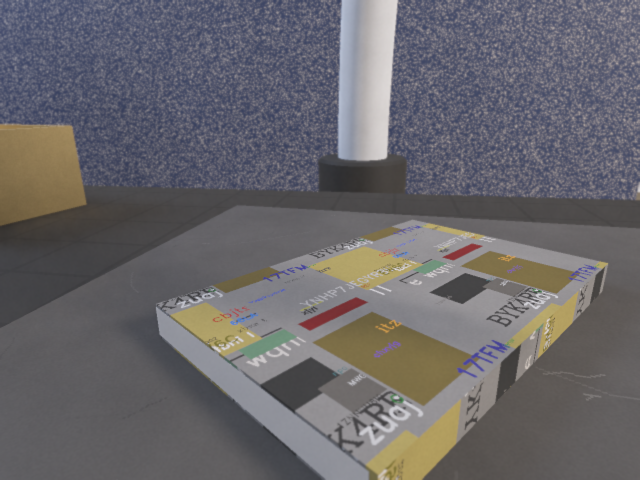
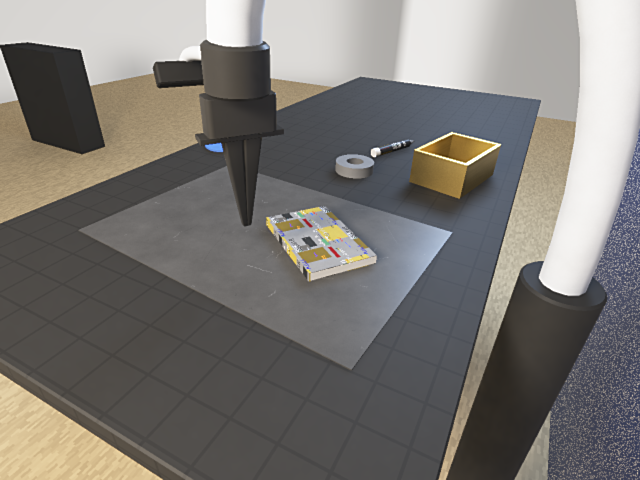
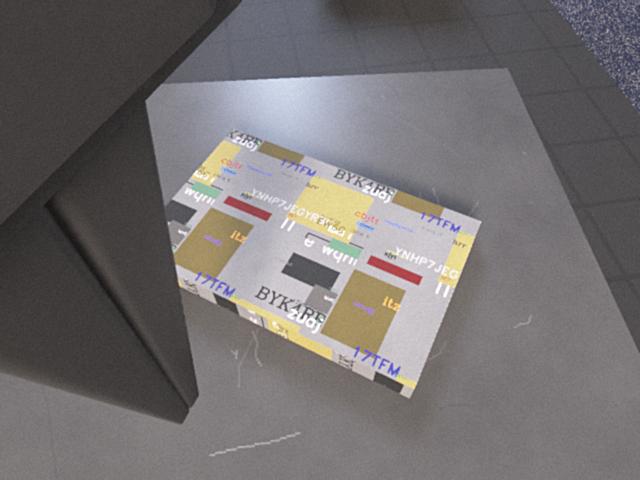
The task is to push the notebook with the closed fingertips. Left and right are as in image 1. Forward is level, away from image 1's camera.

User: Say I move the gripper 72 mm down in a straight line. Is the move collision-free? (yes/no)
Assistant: no
